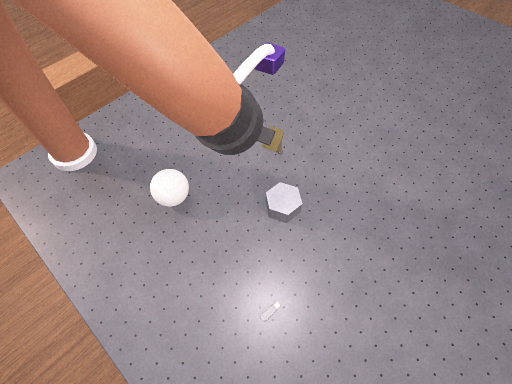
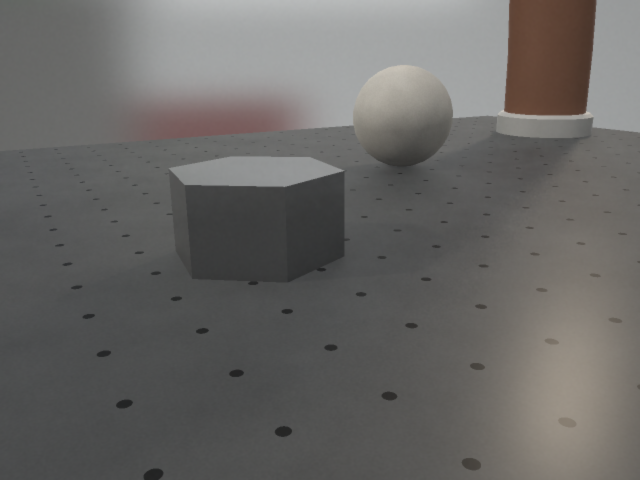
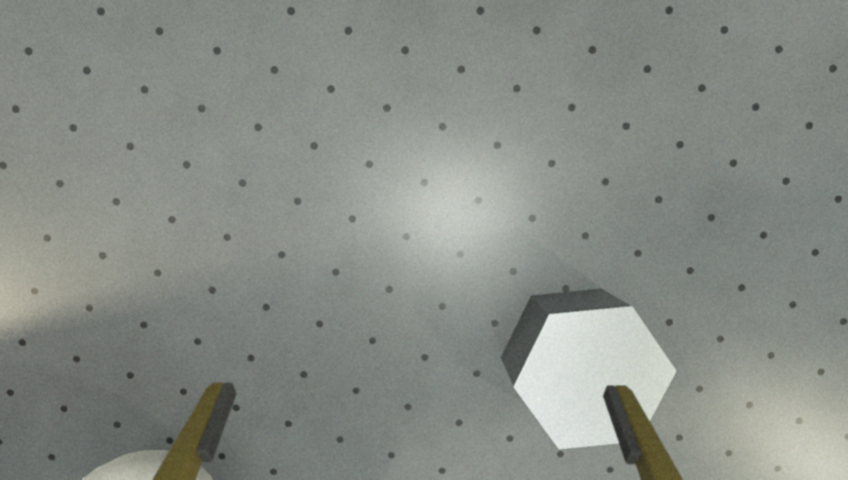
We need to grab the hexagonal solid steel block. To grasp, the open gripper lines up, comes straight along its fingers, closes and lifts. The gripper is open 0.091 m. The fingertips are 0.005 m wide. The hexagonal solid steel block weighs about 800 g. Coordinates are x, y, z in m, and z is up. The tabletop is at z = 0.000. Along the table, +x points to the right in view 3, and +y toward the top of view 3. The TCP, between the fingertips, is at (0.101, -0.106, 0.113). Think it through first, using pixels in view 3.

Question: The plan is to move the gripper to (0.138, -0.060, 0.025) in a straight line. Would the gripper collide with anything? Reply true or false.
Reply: Path of the gripper's tip: (420, 388) to (508, 193)
Height above the table: 0.113 m to 0.025 m
Nothing is in the way.
Answer: false
